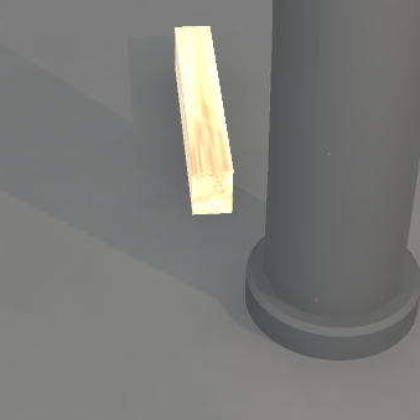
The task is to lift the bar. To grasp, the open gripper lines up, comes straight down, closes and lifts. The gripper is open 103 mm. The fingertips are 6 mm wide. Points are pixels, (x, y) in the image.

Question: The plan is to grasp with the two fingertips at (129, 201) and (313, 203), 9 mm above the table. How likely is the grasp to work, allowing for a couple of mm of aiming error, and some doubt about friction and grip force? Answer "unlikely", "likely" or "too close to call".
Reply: likely
